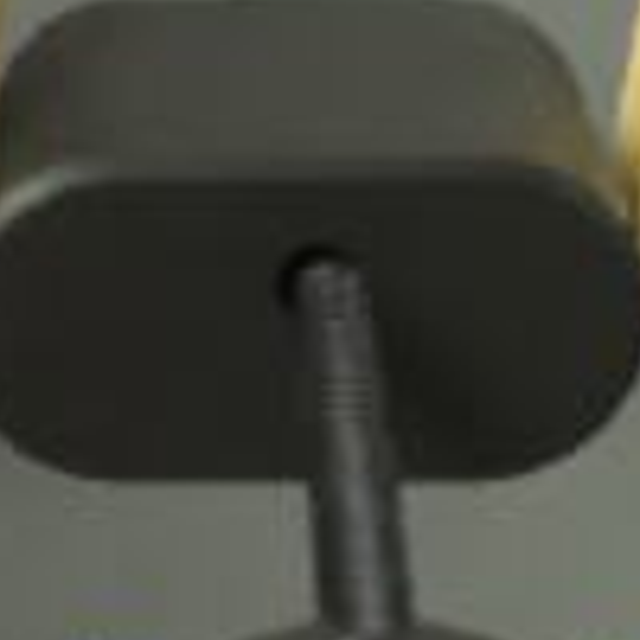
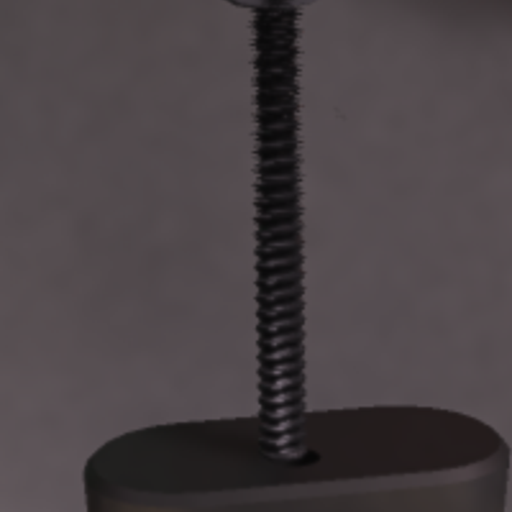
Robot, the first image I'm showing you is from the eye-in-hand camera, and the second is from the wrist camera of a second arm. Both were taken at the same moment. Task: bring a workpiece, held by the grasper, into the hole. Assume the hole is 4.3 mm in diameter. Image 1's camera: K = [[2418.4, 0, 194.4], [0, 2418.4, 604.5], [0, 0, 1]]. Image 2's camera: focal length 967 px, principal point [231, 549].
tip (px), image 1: [334, 296]
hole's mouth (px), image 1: [318, 284]
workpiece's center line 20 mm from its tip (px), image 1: [354, 494]
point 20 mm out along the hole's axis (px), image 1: [335, 474]
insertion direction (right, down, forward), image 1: [0.01, -0.52, 0.85]
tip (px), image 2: [282, 453]
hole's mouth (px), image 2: [294, 457]
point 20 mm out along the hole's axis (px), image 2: [292, 196]
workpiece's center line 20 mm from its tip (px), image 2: [278, 193]
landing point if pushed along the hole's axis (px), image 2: [282, 455]
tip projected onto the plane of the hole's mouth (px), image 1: [334, 295]

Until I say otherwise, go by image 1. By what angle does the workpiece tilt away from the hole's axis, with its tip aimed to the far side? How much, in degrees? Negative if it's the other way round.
-1

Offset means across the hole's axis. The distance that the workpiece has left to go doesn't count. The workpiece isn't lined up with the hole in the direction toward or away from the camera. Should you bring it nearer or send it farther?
Nearer

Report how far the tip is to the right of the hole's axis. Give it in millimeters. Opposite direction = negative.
0.8

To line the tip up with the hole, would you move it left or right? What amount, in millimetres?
left, 0.8 mm

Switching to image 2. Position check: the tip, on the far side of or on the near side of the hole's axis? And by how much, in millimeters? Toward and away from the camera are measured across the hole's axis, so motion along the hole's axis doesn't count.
far side, 0.4 mm

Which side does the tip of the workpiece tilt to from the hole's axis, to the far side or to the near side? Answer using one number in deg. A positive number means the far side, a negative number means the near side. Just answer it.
-1

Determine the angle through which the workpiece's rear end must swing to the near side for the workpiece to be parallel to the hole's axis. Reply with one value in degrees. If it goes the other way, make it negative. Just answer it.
1

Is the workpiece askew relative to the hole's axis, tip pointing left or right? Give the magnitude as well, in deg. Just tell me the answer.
0°
